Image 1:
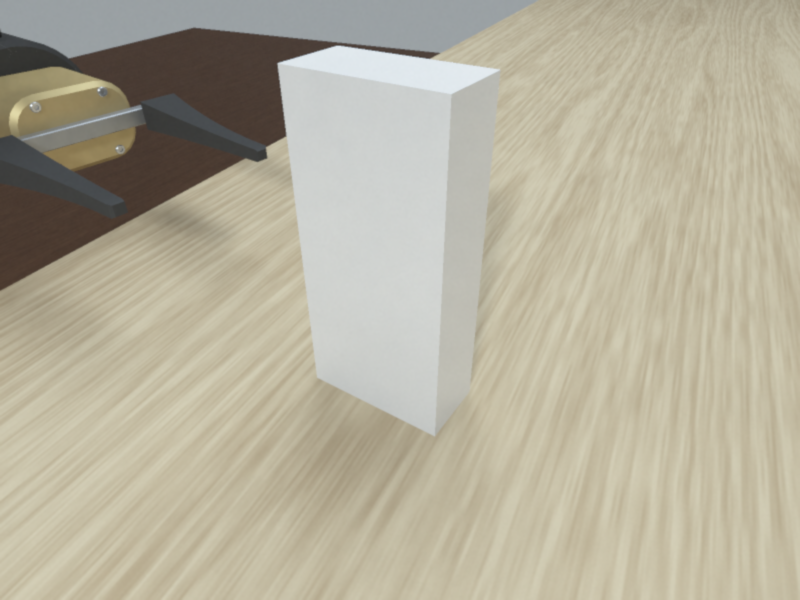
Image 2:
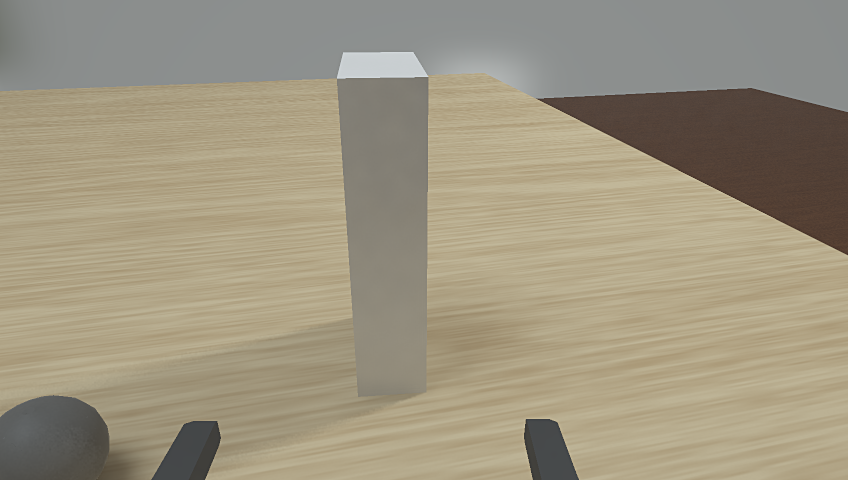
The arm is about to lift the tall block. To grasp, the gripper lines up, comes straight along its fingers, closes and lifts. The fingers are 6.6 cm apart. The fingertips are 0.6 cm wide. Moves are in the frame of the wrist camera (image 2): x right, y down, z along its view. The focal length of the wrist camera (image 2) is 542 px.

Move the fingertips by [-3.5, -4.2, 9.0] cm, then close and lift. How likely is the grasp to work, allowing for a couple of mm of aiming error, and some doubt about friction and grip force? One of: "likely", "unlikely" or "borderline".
unlikely

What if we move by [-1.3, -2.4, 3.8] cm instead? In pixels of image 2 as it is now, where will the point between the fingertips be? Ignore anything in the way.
[339, 297]

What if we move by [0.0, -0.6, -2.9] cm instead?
[355, 453]

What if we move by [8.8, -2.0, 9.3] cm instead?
[621, 293]

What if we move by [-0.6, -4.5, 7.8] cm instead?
[376, 228]

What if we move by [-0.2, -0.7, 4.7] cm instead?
[379, 352]
